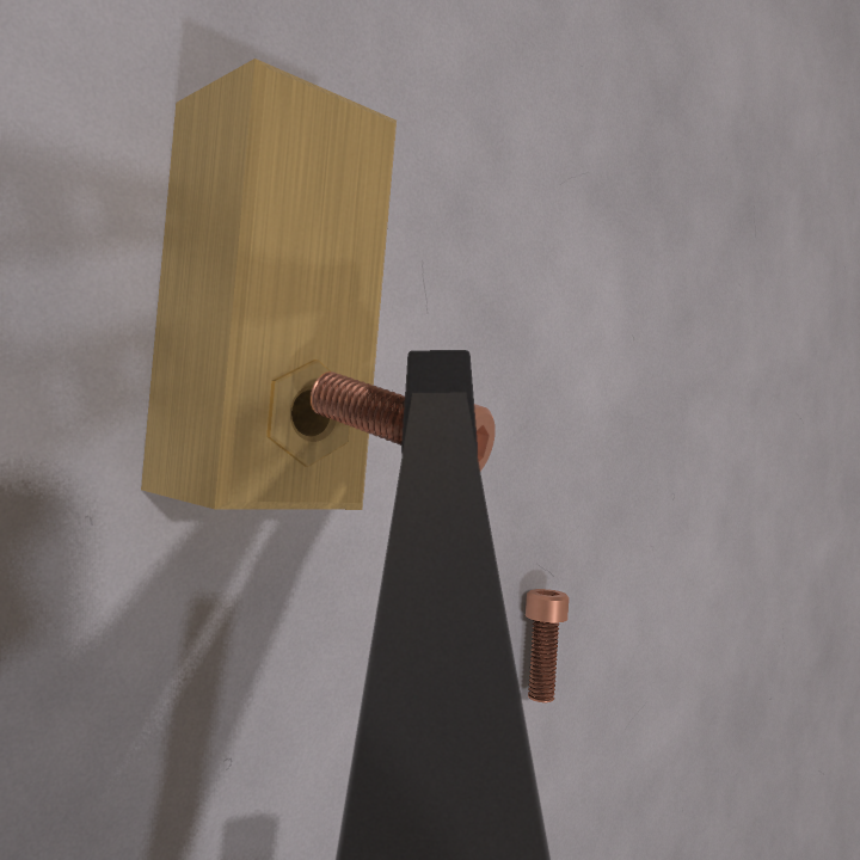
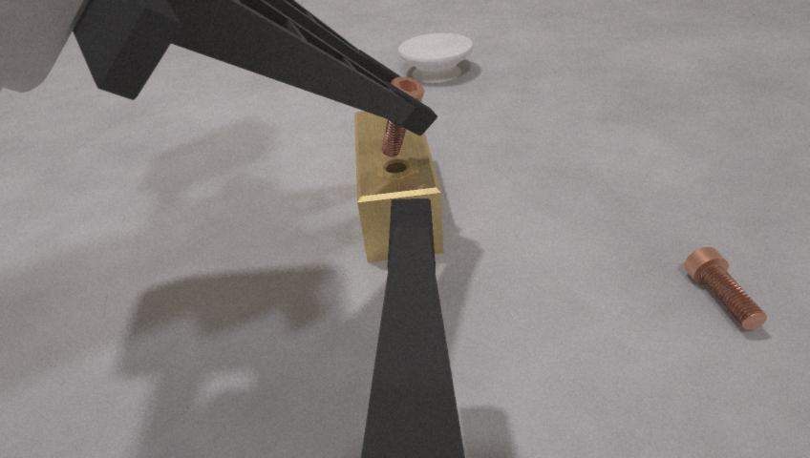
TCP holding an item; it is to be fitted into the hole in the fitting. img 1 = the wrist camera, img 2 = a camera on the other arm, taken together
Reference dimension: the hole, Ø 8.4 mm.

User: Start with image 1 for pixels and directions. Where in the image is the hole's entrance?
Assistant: (314, 413)
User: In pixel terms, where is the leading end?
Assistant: (324, 392)
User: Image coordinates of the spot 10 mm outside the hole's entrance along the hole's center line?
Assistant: (347, 415)
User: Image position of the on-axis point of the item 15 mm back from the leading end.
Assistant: (393, 417)
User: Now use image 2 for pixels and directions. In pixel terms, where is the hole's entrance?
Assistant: (396, 166)
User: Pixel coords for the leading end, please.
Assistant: (389, 151)
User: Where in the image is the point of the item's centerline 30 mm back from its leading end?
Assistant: (407, 88)
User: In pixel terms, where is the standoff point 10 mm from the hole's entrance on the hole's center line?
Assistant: (393, 144)
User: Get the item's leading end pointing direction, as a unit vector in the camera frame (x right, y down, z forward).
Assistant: [-0.23, 0.63, 0.74]
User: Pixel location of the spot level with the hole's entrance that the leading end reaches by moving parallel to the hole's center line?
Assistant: (391, 162)
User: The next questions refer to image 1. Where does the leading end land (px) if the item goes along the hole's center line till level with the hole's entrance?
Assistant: (308, 392)
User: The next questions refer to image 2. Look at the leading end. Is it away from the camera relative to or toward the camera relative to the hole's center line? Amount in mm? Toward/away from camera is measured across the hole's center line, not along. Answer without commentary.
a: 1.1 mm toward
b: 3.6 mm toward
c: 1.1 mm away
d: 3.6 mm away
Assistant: d
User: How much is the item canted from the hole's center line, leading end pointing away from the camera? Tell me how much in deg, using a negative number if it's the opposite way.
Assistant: +13
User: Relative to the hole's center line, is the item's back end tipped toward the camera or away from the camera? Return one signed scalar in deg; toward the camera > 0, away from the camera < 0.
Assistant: +13
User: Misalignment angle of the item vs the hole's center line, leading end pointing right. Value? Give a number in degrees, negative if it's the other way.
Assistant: -17
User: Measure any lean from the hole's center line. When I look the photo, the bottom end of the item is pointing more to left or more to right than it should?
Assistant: left
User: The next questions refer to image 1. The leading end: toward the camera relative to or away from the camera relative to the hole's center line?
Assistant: Toward
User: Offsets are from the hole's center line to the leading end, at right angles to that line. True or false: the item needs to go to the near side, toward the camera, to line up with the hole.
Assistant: False
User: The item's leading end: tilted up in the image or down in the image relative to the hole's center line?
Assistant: Up
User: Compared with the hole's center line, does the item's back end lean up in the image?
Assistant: No
